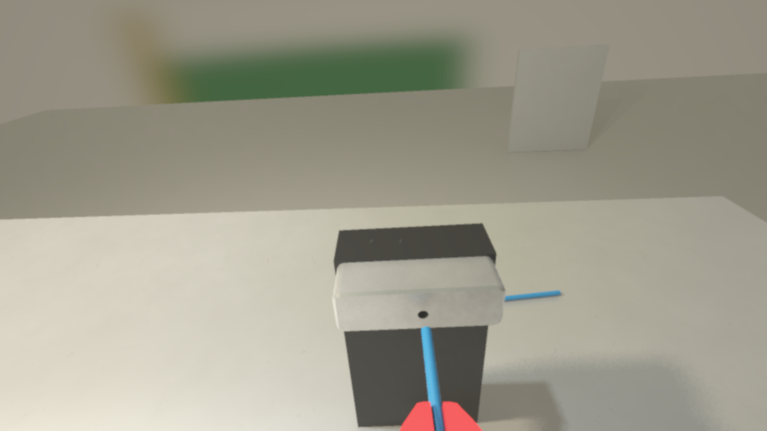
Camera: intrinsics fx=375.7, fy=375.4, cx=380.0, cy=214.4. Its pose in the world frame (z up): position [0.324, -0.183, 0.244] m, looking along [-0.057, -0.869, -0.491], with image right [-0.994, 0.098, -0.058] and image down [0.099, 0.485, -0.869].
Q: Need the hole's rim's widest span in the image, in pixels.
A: 11 px

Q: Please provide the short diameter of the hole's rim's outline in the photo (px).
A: 8 px

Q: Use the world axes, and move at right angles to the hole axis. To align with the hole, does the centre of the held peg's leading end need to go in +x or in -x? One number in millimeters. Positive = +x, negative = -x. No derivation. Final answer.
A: +0.4

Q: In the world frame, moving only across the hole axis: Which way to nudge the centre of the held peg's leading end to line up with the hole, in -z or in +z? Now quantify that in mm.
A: -z, 0.8 mm

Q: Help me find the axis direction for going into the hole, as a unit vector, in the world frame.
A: [-0.10, -1.00, 0.00]

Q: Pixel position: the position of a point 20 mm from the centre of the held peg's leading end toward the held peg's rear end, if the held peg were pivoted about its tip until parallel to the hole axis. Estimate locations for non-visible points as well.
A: (431, 370)

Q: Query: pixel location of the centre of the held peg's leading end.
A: (426, 329)

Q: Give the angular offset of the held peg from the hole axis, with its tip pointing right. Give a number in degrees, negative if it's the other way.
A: +1

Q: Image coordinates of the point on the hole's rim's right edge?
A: (428, 314)

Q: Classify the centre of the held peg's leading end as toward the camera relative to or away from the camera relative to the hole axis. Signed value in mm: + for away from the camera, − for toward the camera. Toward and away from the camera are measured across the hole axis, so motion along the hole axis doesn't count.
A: -0.8

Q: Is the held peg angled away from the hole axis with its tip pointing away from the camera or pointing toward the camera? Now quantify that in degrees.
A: toward, 2 deg

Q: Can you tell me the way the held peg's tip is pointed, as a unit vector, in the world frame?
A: [-0.11, -0.99, 0.04]

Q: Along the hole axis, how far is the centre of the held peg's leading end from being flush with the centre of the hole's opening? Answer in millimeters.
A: 9.8 mm

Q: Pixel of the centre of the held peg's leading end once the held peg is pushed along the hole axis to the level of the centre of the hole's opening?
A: (423, 313)

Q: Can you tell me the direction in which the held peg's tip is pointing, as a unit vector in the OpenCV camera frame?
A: [0.01, -0.53, 0.85]

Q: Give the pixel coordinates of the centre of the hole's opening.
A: (423, 314)
